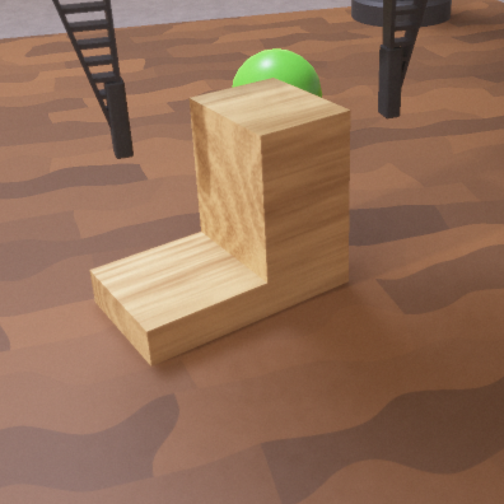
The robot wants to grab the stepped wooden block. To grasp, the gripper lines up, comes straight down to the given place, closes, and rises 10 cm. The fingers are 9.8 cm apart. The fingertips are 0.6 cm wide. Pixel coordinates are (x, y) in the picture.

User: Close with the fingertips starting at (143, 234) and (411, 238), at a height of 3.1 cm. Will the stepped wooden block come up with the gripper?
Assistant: No.
